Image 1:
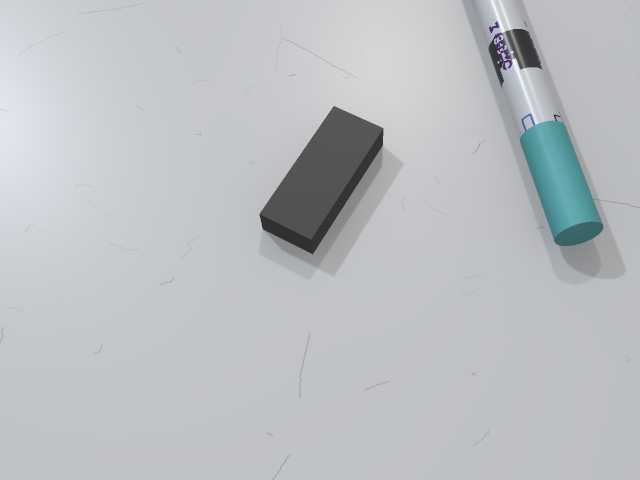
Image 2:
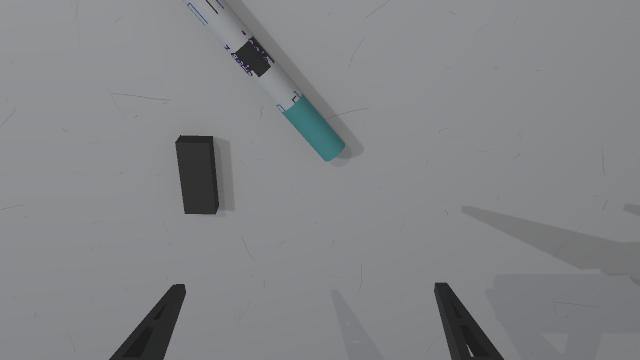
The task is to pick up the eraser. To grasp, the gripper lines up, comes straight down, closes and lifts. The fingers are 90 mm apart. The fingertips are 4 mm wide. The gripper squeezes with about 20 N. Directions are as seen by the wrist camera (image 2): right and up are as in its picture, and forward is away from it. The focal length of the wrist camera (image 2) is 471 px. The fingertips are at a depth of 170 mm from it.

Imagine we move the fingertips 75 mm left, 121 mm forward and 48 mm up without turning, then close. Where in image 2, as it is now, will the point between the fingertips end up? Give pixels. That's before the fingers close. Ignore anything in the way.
(192, 165)

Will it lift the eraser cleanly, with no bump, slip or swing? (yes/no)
yes

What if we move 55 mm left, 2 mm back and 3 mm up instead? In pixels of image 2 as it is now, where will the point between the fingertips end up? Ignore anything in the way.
(154, 279)

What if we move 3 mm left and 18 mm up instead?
(301, 239)

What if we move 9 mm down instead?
(307, 313)

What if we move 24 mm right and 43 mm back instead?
(392, 323)

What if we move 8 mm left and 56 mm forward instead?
(294, 261)

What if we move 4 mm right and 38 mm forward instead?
(320, 268)

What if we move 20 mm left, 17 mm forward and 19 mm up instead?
(259, 229)

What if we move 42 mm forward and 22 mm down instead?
(311, 315)
